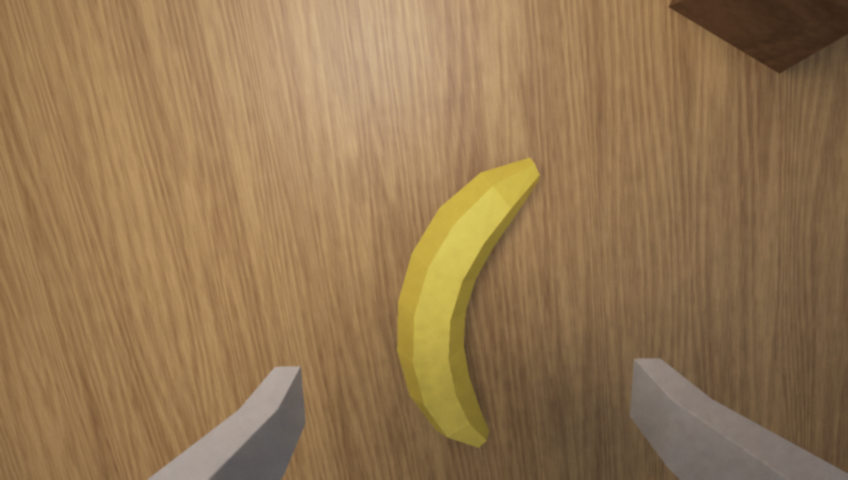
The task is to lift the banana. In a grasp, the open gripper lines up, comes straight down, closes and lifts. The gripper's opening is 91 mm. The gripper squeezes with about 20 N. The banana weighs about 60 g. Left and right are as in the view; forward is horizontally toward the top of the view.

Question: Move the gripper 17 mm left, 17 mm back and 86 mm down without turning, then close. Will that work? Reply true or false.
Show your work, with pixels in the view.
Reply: Open fingertips: (314, 331) and (512, 327)
Their height above the table: 4 mm
Way in: clear.
The fingers overlap it by 22 mm from their tips.
Width at the pads: 30 mm
Once gripped, the pads press on it head-on.
Weight: about 60 g
Center of mass: (450, 309), 17 mm horizontally from the middle of where it's gripped
The pads can hold that.
Answer: true

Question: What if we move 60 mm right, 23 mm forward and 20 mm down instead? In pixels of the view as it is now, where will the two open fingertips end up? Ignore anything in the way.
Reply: (508, 293) and (805, 286)

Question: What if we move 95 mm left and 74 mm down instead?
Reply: (123, 304) and (335, 299)

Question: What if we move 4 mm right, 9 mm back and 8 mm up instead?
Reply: (313, 443) and (657, 435)

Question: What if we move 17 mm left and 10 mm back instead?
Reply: (243, 426) and (566, 419)
